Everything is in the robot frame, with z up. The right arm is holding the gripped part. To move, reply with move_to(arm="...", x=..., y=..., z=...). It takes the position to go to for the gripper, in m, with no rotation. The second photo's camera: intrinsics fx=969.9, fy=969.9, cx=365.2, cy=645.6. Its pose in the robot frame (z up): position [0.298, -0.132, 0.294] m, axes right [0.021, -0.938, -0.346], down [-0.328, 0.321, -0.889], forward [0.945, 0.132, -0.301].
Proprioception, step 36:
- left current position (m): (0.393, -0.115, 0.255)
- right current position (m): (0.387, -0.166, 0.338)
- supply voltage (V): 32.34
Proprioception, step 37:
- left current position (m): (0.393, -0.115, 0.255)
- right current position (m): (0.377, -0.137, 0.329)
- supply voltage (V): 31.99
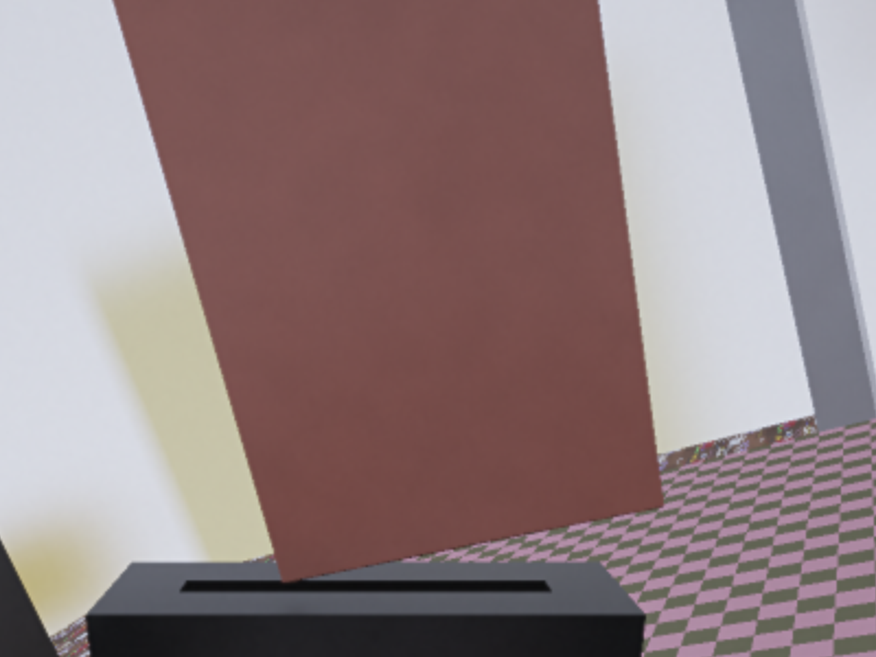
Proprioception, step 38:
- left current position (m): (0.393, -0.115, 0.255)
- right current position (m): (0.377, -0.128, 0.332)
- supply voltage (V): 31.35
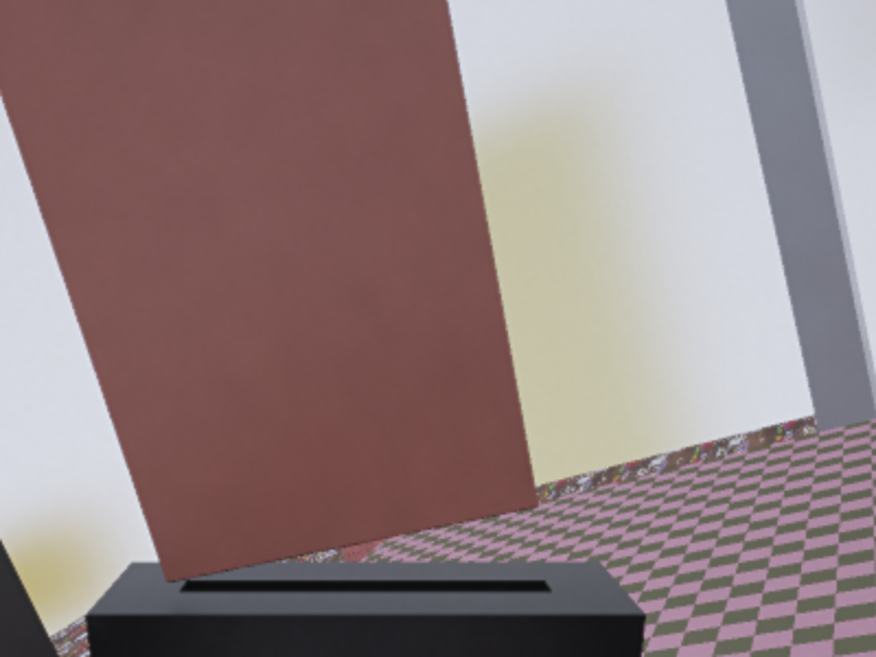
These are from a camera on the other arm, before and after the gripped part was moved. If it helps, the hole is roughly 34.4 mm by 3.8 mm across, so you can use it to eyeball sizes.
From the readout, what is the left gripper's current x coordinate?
0.393
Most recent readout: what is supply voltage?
31.35 V
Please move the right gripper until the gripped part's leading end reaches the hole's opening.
move_to(arm="right", x=0.383, y=-0.127, z=0.326)
